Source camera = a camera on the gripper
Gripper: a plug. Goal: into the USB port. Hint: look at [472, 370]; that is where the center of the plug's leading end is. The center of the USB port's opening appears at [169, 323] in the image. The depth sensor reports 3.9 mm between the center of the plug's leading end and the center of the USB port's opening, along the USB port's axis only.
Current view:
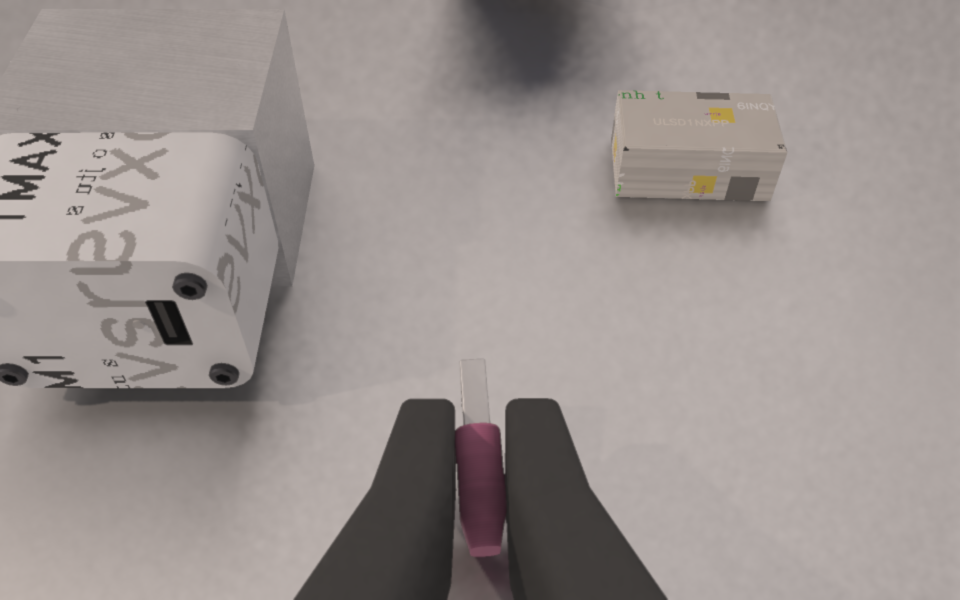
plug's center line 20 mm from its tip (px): [480, 481]
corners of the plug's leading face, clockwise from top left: [459, 359], [485, 357], [484, 381], [460, 382]
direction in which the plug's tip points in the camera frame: [-0.07, -0.90, 0.42]
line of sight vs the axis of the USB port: 54°
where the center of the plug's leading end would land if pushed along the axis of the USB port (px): [472, 353]
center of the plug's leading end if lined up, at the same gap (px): [164, 341]
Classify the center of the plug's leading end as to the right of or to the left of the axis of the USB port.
right
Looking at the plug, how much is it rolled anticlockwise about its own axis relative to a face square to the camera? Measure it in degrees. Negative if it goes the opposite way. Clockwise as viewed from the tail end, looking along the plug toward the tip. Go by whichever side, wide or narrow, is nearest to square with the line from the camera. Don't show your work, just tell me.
-2
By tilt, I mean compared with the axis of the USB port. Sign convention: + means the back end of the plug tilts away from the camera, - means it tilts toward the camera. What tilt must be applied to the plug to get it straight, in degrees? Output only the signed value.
-14
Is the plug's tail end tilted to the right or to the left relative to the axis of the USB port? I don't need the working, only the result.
right
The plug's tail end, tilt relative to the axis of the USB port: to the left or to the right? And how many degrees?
7° right
